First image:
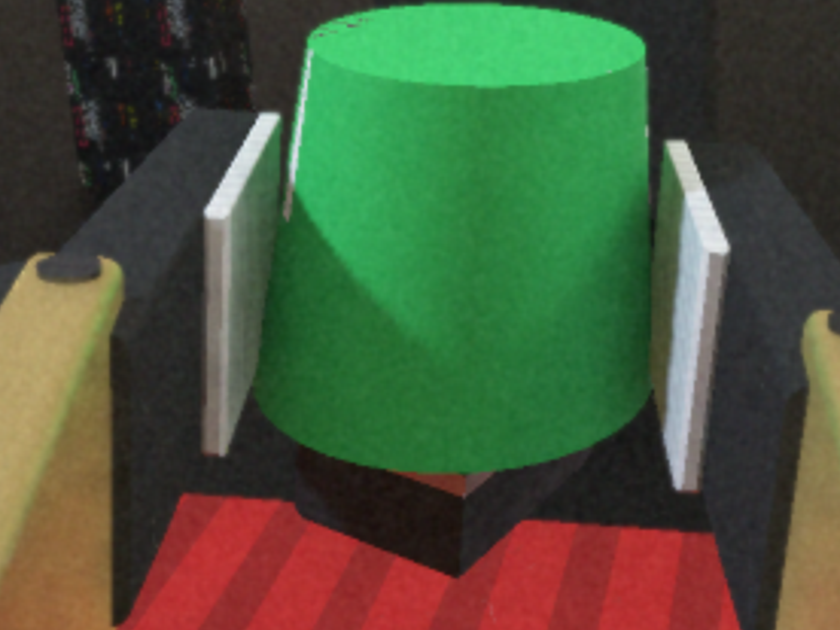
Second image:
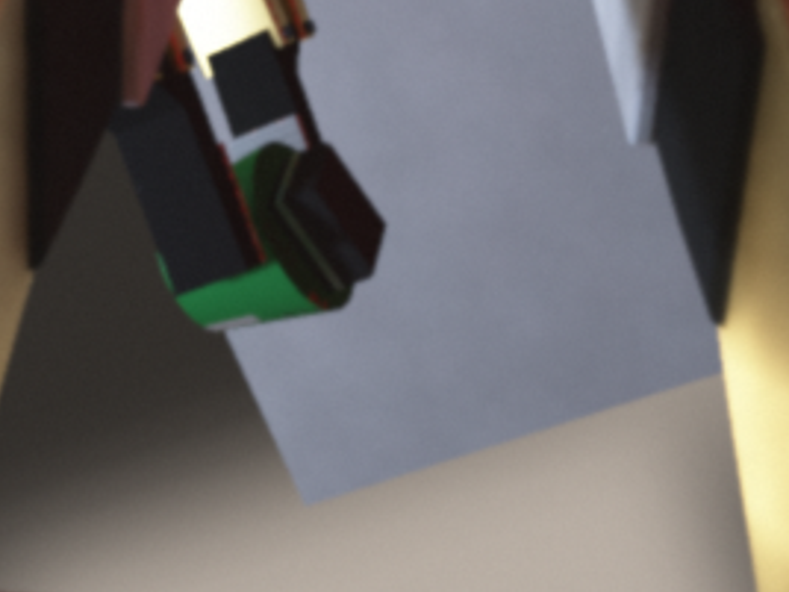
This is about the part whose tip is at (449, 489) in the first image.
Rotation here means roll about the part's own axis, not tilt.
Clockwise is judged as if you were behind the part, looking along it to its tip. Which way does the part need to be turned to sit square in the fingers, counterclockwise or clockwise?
Counterclockwise
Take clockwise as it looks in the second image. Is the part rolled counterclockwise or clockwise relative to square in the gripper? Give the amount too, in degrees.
28.4° counterclockwise
